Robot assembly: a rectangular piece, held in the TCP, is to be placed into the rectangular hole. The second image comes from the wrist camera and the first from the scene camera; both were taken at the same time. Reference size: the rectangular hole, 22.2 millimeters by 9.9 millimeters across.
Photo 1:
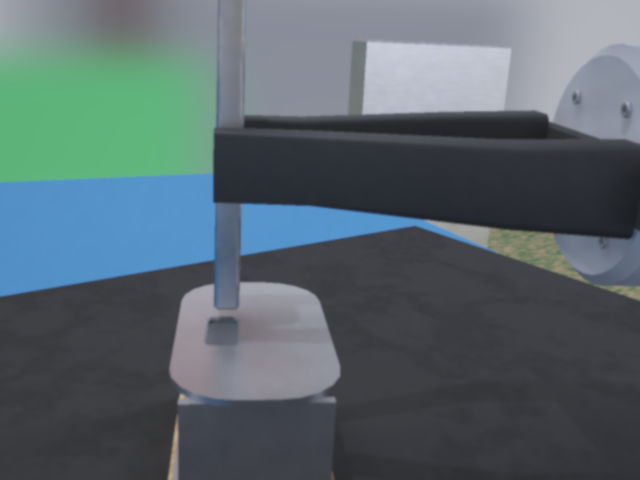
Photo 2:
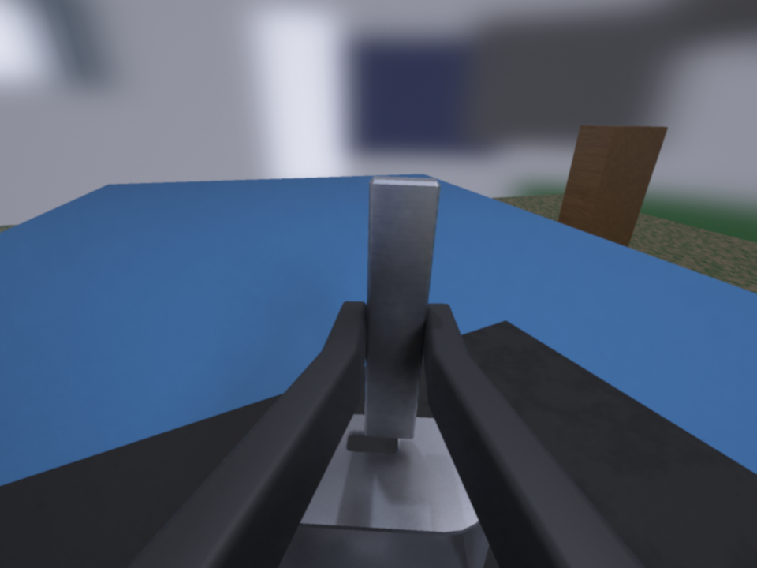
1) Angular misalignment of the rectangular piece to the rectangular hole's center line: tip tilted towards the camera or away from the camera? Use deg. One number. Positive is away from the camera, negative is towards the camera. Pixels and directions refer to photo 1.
-1
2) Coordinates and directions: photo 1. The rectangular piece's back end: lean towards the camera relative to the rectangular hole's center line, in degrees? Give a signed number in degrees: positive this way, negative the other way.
-1
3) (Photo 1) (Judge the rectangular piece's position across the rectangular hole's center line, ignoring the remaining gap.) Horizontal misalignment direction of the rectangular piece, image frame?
right
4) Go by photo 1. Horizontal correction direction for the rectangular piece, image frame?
left
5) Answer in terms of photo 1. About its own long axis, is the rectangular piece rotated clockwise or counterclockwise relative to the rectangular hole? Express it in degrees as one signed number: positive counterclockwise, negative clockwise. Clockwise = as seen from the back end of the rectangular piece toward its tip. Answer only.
0
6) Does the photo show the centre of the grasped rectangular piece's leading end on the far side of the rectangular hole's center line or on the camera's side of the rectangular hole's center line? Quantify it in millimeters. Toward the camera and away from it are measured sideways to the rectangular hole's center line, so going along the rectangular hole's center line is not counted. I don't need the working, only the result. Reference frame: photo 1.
far side, 7.1 mm
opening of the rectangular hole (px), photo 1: [222, 330]
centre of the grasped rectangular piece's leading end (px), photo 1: [226, 300]
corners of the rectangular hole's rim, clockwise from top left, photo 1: [208, 317], [237, 317], [237, 344], [205, 344]
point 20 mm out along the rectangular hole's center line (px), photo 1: [223, 272]
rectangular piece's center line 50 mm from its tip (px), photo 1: [229, 151]
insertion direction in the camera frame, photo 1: [-0.05, 0.96, 0.28]
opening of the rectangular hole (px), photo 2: [372, 441]
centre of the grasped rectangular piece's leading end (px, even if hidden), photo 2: [389, 431]
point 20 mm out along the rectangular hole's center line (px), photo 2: [372, 406]
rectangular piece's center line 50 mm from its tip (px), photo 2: [395, 331]
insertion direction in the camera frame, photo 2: [-0.01, 0.90, 0.43]
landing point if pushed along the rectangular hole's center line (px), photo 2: [388, 444]
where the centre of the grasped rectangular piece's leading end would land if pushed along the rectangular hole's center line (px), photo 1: [226, 322]
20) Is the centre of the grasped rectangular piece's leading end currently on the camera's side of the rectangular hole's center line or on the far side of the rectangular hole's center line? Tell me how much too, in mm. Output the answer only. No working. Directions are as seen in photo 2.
camera's side, 1.5 mm
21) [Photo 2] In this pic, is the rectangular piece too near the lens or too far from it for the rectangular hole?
Too near
